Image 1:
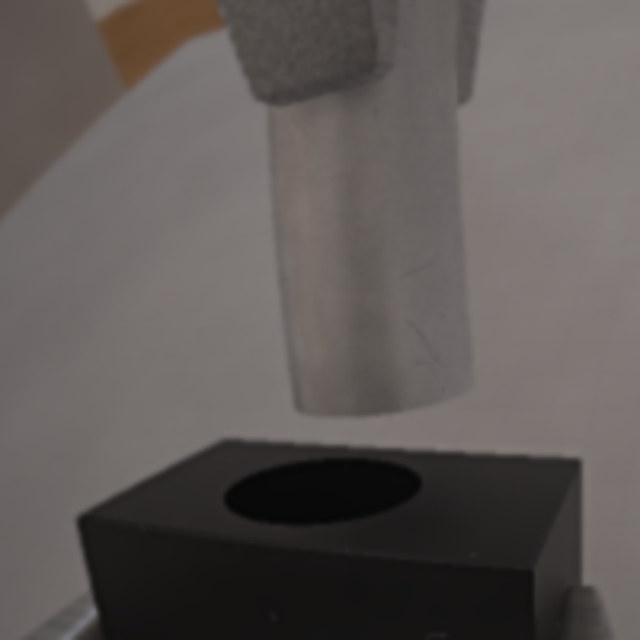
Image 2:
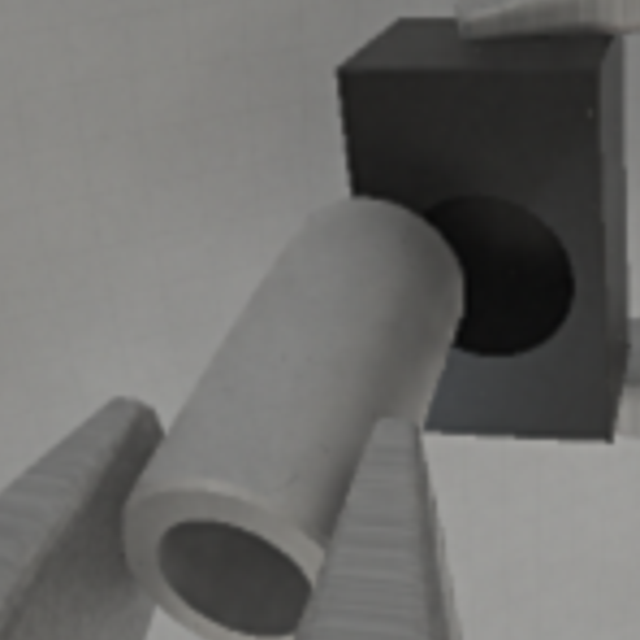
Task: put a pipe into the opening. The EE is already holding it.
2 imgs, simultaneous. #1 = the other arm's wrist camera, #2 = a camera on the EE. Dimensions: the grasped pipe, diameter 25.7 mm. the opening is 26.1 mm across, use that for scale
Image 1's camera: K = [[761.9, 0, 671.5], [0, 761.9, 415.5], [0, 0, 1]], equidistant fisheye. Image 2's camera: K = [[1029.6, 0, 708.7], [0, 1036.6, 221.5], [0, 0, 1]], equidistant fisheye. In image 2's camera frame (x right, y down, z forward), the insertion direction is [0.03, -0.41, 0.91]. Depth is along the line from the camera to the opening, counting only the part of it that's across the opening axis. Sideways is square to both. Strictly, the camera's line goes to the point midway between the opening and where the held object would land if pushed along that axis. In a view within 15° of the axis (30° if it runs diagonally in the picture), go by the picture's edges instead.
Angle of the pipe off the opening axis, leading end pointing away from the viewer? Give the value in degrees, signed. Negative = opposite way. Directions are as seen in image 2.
-2.2
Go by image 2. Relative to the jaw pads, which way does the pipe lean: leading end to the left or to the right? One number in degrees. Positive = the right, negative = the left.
-0.4
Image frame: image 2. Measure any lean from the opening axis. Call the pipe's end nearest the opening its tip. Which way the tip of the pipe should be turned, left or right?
It should be turned to the right.
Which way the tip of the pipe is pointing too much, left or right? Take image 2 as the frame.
It points too much to the left.
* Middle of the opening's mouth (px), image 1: (322, 487)
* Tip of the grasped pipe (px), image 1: (384, 392)
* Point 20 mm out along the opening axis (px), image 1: (311, 328)
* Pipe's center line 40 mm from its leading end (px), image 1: (362, 98)
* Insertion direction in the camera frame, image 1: [-0.04, 0.97, 0.24]
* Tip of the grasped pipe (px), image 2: (372, 283)
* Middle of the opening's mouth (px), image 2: (484, 279)
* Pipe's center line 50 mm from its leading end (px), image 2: (247, 552)
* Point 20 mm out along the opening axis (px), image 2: (450, 353)
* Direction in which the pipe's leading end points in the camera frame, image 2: [-0.01, -0.48, 0.88]
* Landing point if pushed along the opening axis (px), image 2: (393, 251)
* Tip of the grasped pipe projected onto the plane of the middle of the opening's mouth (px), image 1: (388, 458)
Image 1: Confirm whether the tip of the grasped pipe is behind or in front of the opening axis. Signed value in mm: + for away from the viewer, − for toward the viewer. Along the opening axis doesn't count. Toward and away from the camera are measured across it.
10.5
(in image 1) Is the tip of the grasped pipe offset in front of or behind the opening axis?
Behind
